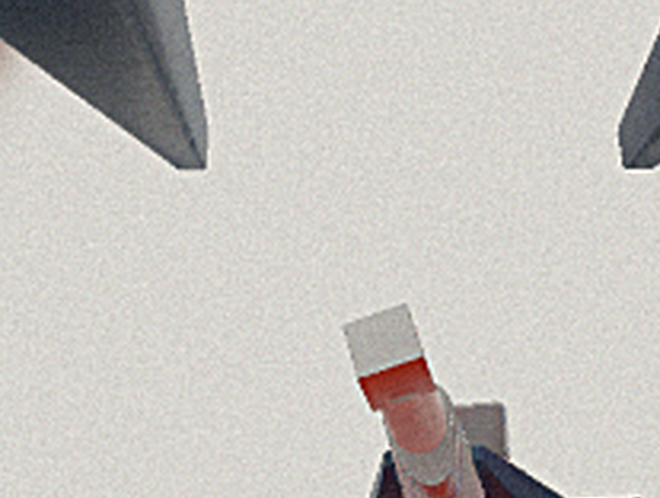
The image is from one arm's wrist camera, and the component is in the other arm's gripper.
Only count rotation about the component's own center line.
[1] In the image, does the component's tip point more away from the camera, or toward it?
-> toward

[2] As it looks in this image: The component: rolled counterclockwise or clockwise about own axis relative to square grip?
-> counterclockwise

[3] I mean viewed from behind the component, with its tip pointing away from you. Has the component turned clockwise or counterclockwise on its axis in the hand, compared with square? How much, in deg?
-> clockwise, 16°

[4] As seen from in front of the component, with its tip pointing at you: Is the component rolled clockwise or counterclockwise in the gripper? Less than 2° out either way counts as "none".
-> counterclockwise
